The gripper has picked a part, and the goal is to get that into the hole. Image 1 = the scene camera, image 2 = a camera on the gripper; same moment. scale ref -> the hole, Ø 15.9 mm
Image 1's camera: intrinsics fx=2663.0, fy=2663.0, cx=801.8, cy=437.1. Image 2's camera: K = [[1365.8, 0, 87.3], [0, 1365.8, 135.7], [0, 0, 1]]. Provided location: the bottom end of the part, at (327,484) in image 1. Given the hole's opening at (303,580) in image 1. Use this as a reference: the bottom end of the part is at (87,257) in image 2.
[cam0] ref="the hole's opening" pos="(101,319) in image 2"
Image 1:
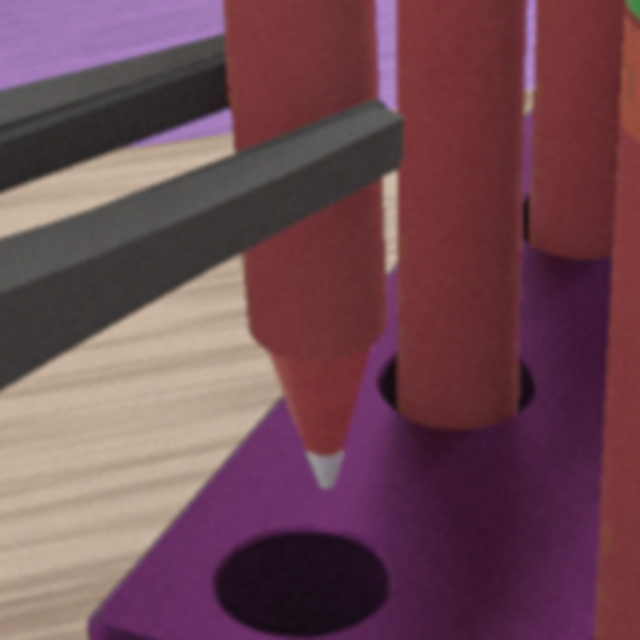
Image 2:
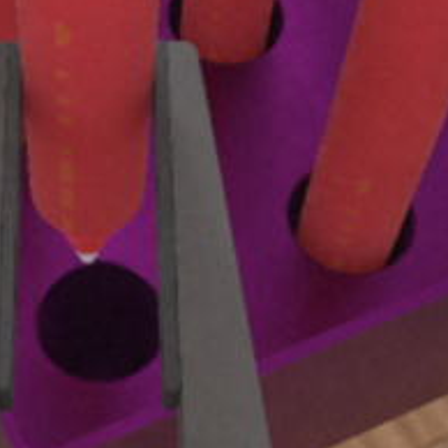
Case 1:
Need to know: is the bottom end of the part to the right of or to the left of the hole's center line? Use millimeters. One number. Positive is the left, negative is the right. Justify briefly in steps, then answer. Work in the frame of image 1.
Lower end at (327,484), hole at (303,580)
Gap along the axis ≈ 8.0 mm
Pushed straight in, it lands at (329,551)
Its miss has a component of 26.3 px to the right
Scale that way ≈ 10.86 px/mm
Offset = 26.3 / 10.86 = 2.4 mm
Answer: -2.4
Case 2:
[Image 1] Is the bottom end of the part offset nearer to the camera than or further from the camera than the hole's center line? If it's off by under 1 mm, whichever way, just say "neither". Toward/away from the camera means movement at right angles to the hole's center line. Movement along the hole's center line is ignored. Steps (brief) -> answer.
Image 1: lower end at (327,484), hole at (303,580)
Image 2: lower end at (87,257), hole at (101,319)
Let g be the gap along the axis, d the offset away from image 1's camera, and s the offset to the right in image 1
s ≈ 2.4 mm
In image 1 it looks 8.8 mm out along the axis: 0.77 g + 0.63 d = 8.8
In image 2 it looks -1.8 mm across the axis (right is positive): -0.79 d + 0.61 s = -1.8
Solving: g = 8.0 mm, d = 4.1 mm
Answer: further
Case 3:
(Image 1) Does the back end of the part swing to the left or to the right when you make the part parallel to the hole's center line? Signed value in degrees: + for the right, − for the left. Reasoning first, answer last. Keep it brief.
Lower end at (327,484)
30 mm back along its center line: (311,209)
If it were straight, that would be at (320,206)
The difference has a component of 8.6 px to the left
At about 11.84 px/mm, that's 8.6 / 11.84 = 0.7 mm
Its back end leans asin(0.7 / 30) = 1° that way, so its lower end points to the right
Answer: 1
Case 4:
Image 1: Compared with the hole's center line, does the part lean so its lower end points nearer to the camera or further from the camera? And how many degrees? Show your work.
If it were straight, the part would be seen about 53° from end-on
It's seen about 52° from end-on
Its back end leans 53 - 52 = 1° nearer to the camera, so its lower end points further from the camera
Answer: further, 1°
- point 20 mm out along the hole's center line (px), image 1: (297,405)
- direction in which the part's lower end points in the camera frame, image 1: [-0.06, 0.79, 0.60]
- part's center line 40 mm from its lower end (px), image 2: (87,78)
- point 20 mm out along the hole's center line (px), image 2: (102,244)
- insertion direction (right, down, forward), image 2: [0.00, 0.53, 0.85]
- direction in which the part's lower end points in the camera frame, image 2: [0.00, 0.50, 0.86]
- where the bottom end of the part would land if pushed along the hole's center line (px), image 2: (87,286)
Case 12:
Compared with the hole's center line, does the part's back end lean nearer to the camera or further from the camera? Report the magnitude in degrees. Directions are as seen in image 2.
nearer, 2°
